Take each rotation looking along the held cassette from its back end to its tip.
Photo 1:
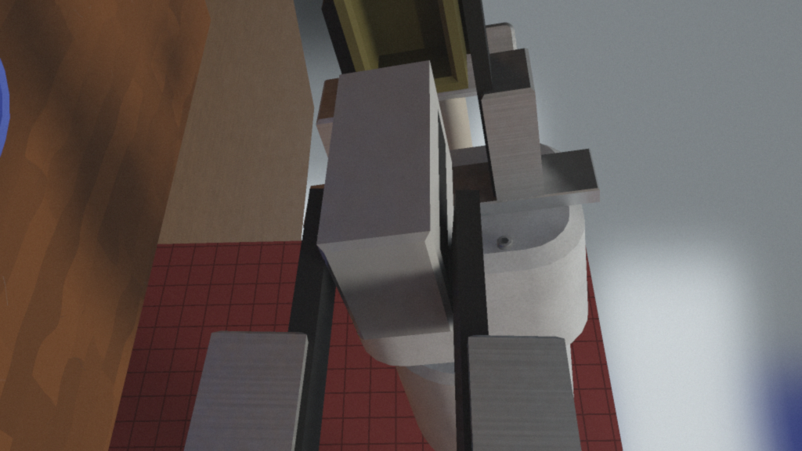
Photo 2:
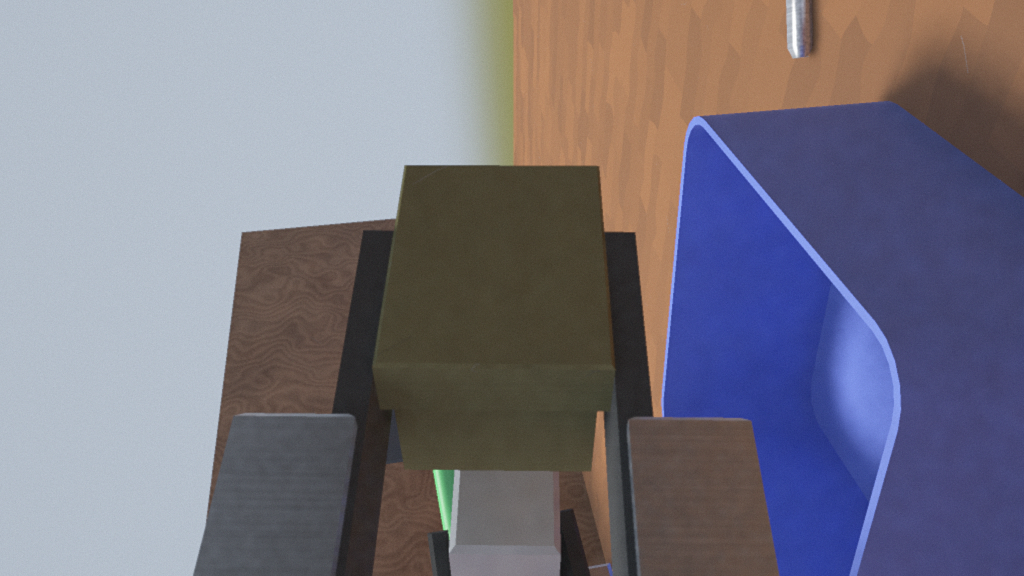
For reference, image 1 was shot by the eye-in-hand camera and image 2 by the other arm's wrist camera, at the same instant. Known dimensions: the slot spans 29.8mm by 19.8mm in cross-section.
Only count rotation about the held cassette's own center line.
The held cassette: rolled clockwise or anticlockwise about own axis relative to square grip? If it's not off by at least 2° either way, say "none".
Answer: anticlockwise

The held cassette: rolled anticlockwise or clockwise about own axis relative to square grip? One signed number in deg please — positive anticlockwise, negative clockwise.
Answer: +12
